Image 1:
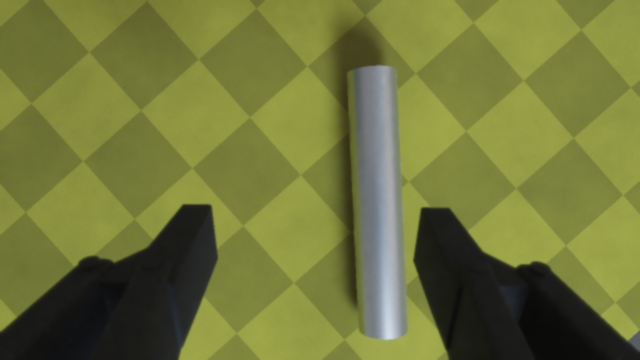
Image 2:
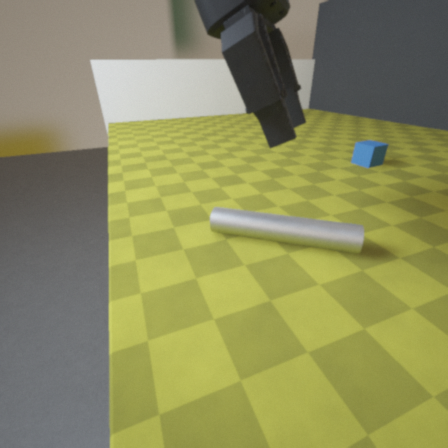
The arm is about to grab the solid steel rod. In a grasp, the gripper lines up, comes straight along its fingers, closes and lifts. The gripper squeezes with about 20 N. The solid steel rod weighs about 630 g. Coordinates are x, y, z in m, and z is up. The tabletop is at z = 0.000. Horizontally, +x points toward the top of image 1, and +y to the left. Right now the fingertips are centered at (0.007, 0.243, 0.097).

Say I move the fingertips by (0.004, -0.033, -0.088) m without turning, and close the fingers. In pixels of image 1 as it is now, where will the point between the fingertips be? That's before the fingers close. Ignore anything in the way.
(375, 202)

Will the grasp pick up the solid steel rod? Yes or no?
Yes
